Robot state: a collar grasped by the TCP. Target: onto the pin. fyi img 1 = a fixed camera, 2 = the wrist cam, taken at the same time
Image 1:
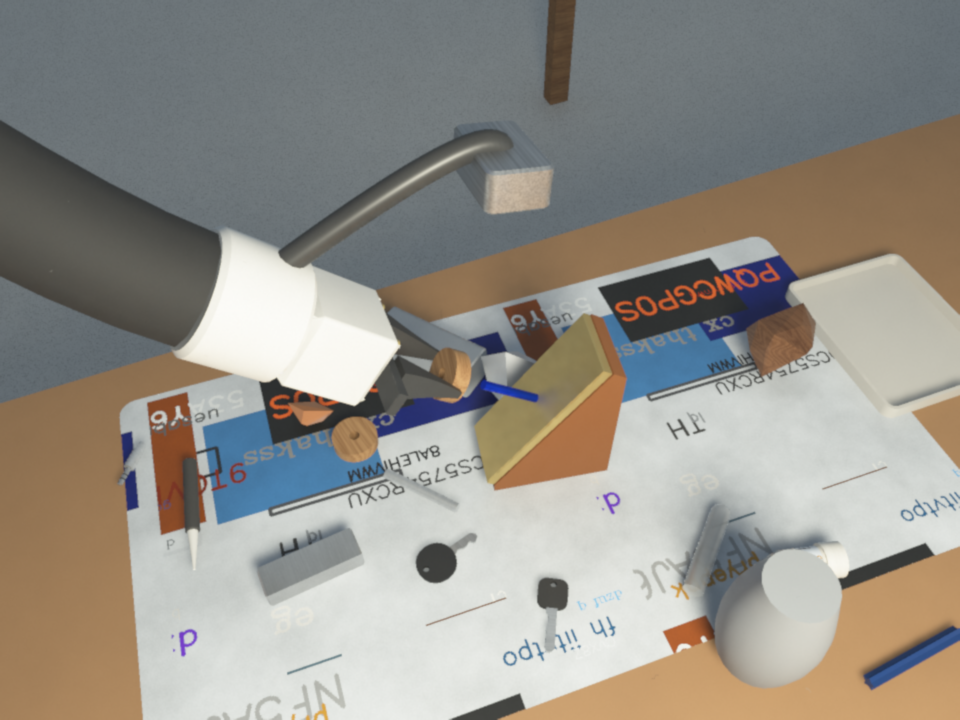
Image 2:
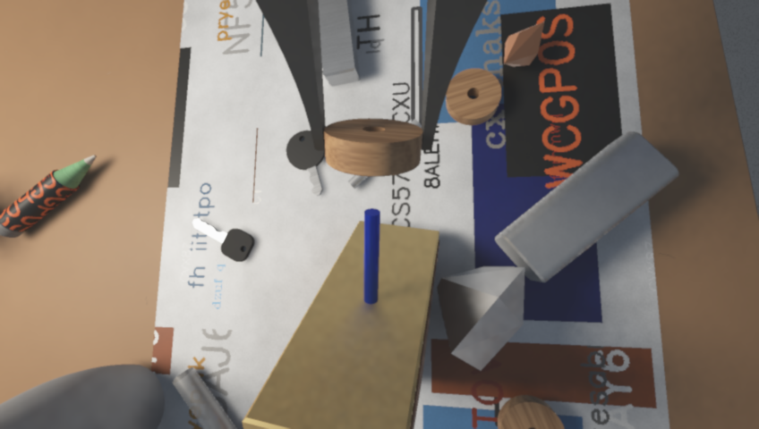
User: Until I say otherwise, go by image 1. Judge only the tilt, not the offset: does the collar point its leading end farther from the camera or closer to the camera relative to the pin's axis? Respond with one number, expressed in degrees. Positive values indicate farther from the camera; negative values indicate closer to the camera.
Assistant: 0
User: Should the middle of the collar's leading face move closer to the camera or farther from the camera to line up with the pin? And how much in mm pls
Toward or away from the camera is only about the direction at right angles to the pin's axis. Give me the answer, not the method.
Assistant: Farther, 0.3 mm
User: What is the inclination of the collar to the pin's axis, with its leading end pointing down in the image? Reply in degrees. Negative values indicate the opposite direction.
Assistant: 0
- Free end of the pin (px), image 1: (483, 384)
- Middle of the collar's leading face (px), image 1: (456, 377)
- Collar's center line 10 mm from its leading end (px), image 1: (442, 373)
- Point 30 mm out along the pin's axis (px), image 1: (442, 374)
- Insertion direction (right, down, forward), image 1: [0.81, 0.22, 0.54]
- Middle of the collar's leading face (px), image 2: (373, 159)
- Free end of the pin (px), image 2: (372, 212)
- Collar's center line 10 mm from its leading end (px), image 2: (373, 130)
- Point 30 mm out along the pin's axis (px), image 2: (373, 131)
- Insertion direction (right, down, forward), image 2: [-0.02, 0.89, 0.46]
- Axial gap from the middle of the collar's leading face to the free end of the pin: 20.4 mm
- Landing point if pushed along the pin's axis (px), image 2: (372, 212)
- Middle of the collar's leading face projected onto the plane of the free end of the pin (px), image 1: (483, 384)
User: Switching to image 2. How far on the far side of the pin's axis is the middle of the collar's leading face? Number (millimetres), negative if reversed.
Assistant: -0.6
